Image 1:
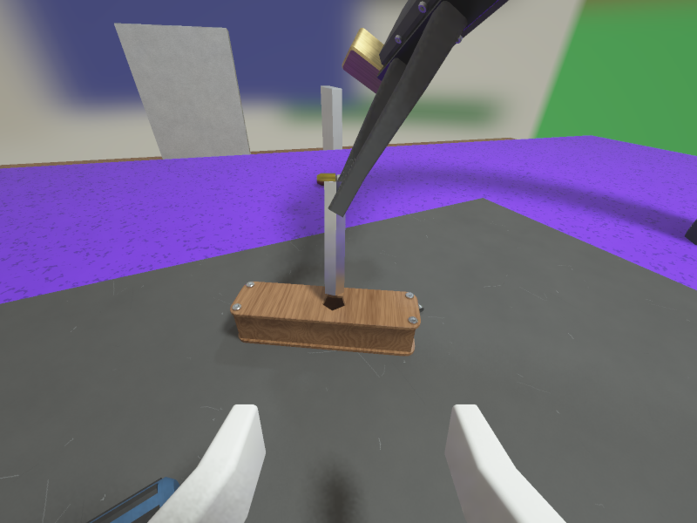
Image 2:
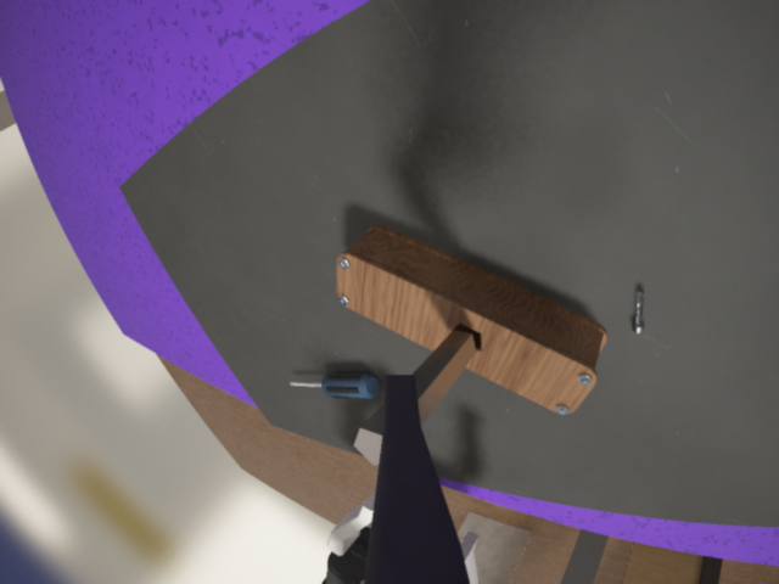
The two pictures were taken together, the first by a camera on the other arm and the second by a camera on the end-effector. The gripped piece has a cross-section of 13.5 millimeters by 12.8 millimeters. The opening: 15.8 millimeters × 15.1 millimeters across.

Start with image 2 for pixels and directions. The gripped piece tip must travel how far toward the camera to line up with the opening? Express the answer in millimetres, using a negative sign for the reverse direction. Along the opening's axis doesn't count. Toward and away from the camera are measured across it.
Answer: -3
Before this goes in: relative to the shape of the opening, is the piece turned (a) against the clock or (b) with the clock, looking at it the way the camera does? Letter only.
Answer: a
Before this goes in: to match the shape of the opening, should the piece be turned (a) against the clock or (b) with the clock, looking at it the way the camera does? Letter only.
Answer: b
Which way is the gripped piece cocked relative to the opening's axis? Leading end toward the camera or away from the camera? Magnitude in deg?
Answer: 18.0° away
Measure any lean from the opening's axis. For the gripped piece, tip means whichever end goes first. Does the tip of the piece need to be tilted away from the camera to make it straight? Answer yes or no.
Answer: no
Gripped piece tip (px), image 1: (334, 291)
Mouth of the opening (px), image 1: (333, 301)
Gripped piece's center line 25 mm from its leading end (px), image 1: (334, 257)
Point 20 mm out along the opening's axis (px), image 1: (333, 279)
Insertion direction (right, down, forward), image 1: [-0.01, 0.82, 0.57]
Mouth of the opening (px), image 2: (466, 339)
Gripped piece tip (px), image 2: (461, 344)
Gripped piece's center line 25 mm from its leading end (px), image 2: (439, 371)
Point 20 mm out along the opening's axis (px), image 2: (446, 370)
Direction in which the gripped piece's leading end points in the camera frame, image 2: [0.48, -0.32, 0.82]
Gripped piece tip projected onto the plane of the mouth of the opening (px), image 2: (467, 334)
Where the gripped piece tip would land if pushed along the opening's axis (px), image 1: (334, 298)
